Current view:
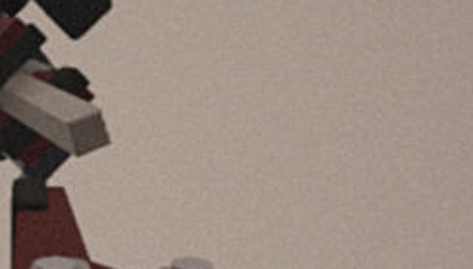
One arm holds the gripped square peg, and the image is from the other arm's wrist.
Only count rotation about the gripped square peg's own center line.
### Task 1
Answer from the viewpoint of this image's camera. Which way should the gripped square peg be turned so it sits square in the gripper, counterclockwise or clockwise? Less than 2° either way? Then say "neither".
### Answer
Counterclockwise
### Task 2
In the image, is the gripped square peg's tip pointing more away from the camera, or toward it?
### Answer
Toward
